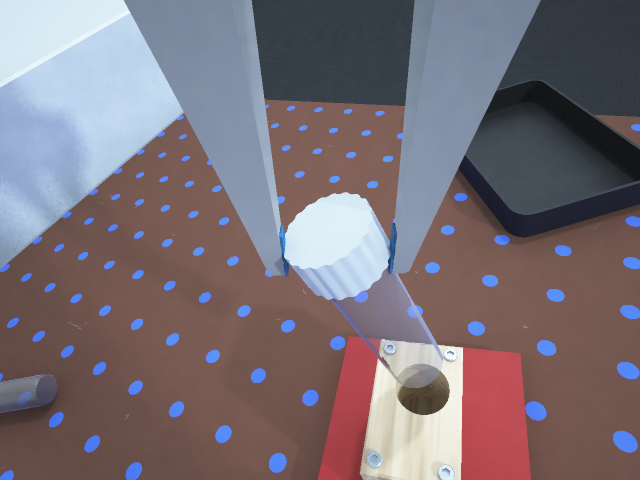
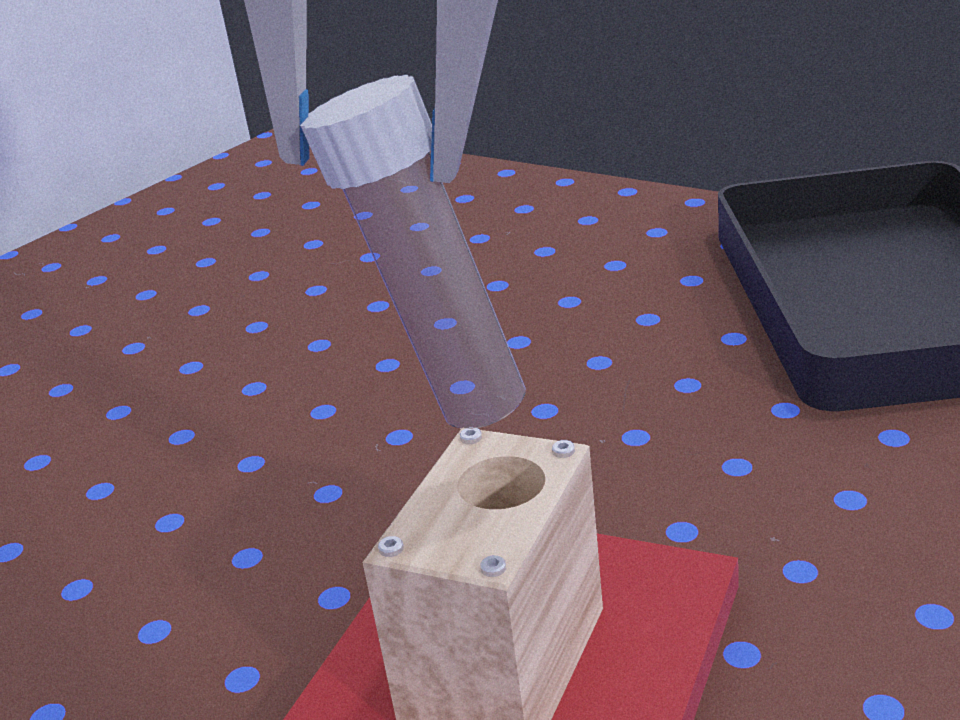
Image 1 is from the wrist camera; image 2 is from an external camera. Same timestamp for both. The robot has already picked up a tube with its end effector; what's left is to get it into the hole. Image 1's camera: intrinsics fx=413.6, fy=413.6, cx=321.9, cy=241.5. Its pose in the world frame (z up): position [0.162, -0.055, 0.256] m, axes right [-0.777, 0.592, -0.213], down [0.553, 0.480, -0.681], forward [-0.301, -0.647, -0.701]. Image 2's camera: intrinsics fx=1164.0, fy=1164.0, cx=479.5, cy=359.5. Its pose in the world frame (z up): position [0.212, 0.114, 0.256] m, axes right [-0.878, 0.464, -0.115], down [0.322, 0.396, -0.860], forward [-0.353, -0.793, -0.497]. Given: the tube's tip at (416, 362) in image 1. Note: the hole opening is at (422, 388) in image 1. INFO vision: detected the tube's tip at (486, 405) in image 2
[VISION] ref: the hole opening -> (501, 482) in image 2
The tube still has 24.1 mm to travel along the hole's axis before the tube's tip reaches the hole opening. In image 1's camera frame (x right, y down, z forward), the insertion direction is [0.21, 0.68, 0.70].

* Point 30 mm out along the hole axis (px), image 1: (418, 355)
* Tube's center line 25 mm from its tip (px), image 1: (396, 332)
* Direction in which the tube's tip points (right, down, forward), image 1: [0.44, 0.62, 0.64]
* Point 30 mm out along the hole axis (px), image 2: (488, 386)
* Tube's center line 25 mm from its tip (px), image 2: (451, 323)
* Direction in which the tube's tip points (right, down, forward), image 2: [0.35, 0.83, 0.44]
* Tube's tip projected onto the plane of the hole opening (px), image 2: (496, 481)
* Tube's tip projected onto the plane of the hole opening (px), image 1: (419, 388)
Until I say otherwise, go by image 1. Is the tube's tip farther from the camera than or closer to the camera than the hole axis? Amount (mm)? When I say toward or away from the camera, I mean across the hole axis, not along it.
0 mm
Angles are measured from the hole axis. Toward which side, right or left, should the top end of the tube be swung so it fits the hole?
right
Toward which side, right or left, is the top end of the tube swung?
left
